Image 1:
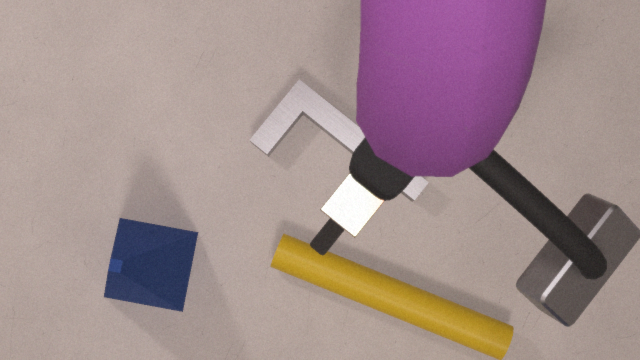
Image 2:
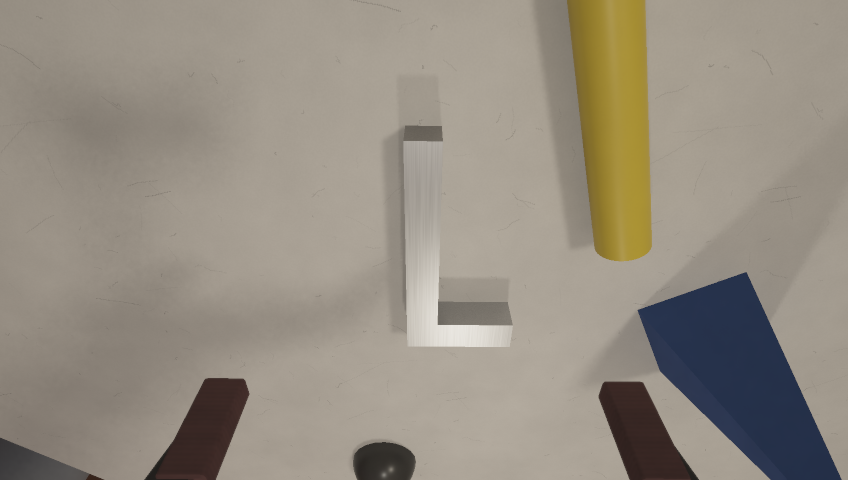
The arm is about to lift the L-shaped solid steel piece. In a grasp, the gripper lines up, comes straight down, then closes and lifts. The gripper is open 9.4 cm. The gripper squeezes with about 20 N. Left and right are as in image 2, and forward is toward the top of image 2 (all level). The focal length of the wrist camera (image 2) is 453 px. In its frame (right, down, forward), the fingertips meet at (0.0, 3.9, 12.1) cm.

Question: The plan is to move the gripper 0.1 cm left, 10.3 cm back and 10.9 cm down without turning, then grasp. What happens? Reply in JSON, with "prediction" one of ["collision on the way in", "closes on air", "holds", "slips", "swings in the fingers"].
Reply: {"prediction": "closes on air"}

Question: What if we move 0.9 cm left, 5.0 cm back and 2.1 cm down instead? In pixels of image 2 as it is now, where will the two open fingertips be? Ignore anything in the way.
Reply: (271, 430) and (528, 432)

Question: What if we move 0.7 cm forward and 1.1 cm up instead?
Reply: (226, 405) and (621, 408)

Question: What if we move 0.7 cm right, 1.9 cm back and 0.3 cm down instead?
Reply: (287, 421) and (605, 424)

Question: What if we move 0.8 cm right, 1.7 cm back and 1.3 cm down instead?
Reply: (299, 387) and (600, 389)

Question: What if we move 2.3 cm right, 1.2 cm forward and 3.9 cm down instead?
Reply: (352, 264) and (642, 266)
